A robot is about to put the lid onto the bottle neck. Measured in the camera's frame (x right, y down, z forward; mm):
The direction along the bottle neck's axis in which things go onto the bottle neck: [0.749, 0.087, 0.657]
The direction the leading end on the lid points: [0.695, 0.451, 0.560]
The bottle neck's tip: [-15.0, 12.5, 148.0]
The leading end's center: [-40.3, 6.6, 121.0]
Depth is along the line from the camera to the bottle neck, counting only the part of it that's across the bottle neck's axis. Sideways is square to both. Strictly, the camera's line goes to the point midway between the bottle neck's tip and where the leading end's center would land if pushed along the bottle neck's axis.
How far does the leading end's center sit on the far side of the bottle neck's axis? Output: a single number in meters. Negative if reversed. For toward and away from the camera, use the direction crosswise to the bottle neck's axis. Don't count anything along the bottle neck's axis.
-0.0037

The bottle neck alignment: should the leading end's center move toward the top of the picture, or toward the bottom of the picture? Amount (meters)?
down, 0.0026 m

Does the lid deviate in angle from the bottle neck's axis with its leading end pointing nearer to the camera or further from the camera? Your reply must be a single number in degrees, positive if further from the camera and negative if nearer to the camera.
-2

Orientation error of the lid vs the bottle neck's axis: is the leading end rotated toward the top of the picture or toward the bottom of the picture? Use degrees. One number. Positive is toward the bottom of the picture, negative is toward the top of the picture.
22
